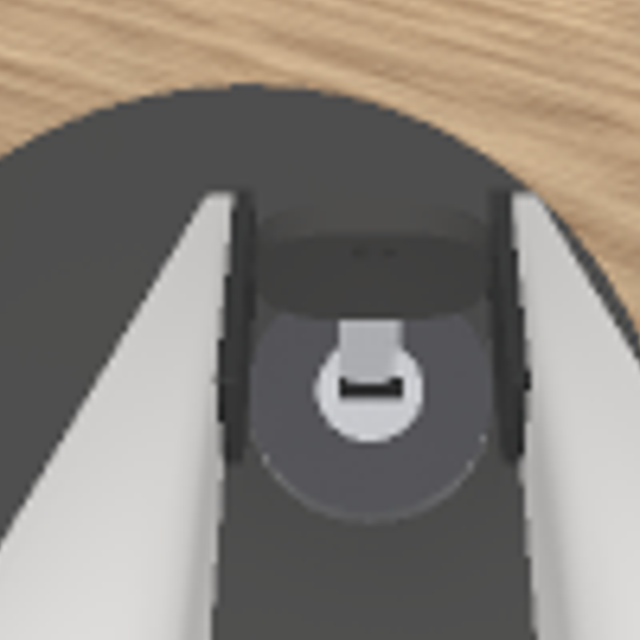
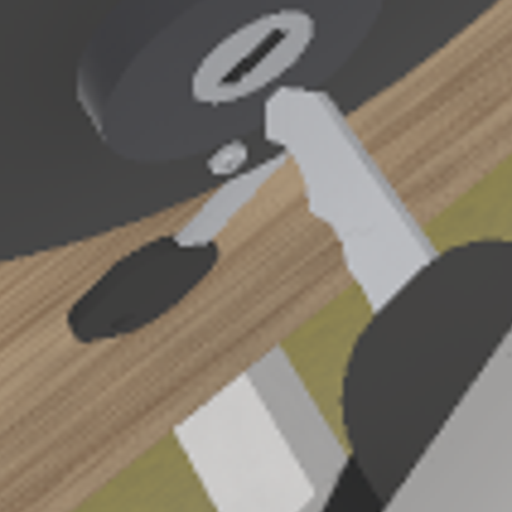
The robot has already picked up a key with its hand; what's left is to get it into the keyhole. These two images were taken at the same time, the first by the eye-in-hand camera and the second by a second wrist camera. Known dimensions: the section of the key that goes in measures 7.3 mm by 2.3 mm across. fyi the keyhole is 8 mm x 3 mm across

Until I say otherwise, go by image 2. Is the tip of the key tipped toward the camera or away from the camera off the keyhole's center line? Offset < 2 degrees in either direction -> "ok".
ok
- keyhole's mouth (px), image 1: (370, 389)
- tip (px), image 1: (370, 376)
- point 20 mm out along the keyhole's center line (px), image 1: (370, 335)
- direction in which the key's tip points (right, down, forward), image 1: [0.00, 0.46, 0.89]
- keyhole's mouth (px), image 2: (254, 57)
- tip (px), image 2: (279, 95)
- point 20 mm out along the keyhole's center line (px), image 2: (356, 209)
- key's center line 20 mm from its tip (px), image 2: (385, 253)
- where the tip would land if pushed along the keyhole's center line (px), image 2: (253, 57)
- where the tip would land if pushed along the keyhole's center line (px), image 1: (370, 389)
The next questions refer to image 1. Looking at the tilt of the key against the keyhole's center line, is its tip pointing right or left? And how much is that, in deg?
0 degrees
